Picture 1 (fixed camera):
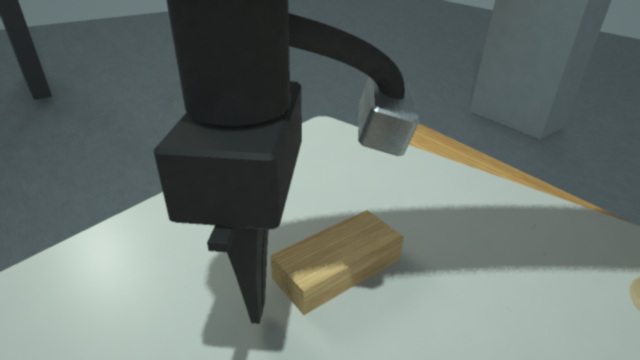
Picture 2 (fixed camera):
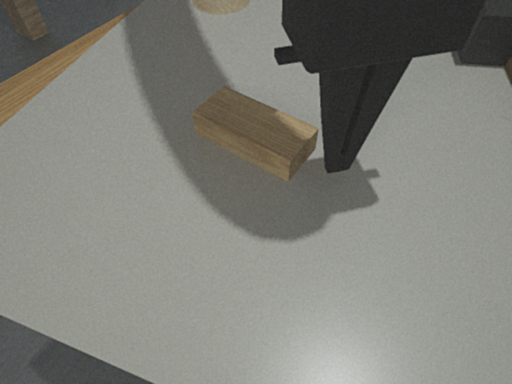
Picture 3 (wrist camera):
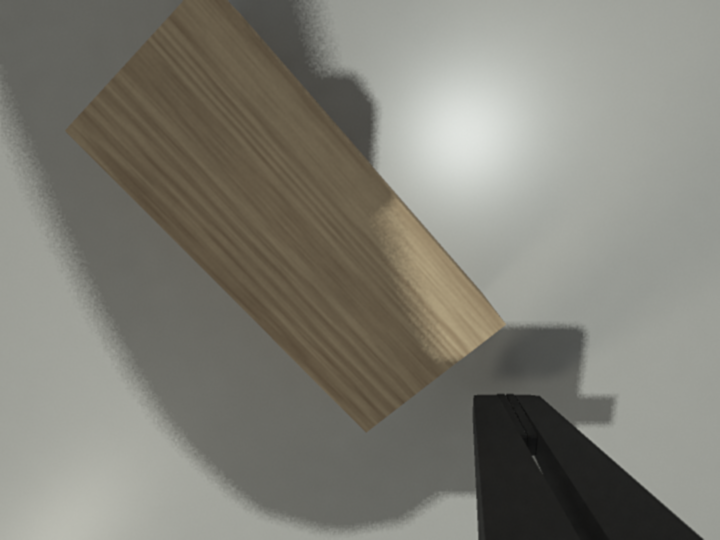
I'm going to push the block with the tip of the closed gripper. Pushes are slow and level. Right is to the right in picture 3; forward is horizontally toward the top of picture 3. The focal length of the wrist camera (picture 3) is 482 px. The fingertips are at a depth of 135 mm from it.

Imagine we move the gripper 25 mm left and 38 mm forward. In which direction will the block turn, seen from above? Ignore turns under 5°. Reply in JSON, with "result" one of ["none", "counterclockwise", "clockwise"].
{"result": "counterclockwise"}

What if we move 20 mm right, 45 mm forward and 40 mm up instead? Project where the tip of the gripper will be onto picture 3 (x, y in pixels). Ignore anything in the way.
[701, 292]
